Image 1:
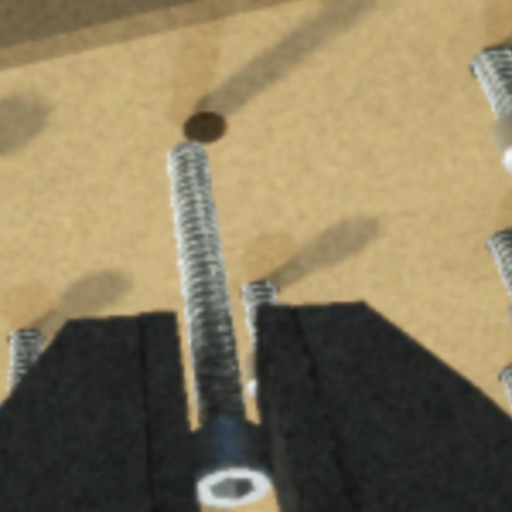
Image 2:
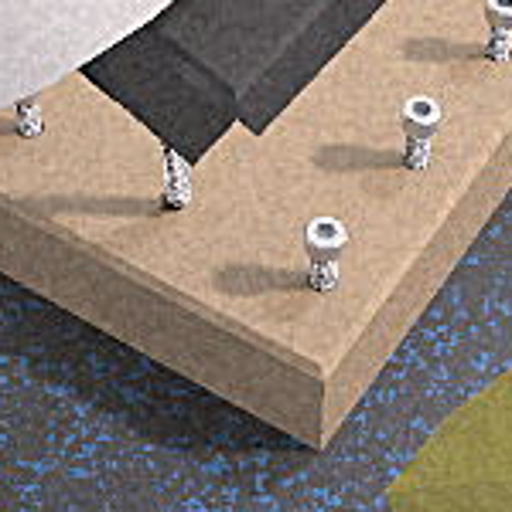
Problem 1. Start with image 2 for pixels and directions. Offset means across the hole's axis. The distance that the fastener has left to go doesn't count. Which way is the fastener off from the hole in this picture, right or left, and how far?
Right, 1.1 mm
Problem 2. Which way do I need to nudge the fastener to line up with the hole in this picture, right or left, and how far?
Left, 1.1 mm
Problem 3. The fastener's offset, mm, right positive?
1.1 mm
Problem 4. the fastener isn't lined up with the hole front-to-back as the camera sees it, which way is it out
forward, toward the camera
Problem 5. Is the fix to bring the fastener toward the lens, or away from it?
Away from the lens, 1.1 mm.
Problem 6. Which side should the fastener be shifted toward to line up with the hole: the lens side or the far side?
the far side
